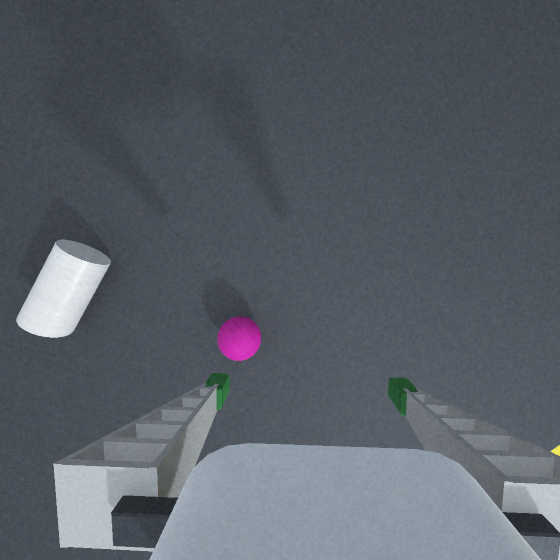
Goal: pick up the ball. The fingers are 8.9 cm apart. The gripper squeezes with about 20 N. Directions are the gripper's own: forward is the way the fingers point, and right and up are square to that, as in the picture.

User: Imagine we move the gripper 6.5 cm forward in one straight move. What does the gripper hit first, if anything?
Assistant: The ball
